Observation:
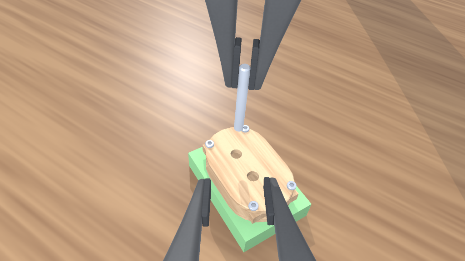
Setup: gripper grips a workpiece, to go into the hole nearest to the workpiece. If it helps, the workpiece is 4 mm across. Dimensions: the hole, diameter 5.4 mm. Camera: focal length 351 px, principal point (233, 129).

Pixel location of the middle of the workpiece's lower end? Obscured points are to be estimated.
(238, 128)

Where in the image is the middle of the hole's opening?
(236, 153)

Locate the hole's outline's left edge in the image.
(230, 153)

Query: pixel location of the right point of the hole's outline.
(242, 154)

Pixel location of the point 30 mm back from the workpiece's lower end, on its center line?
(243, 78)

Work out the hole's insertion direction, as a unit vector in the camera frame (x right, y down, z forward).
[-0.05, 0.66, 0.75]

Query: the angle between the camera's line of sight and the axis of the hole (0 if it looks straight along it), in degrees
37°

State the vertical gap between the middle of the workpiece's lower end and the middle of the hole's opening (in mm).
15 mm

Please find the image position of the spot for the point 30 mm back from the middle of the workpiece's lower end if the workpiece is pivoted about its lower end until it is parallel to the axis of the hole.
(243, 75)

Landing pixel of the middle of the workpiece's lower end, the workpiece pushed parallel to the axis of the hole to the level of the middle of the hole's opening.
(236, 149)

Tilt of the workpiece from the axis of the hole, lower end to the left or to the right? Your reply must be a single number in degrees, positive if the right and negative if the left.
0

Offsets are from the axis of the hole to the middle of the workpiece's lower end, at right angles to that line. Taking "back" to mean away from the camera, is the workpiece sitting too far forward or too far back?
too far back

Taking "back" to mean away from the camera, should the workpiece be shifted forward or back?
forward

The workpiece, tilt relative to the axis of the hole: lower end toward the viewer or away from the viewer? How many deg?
away, 3°

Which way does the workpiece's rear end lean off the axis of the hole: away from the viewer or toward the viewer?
toward
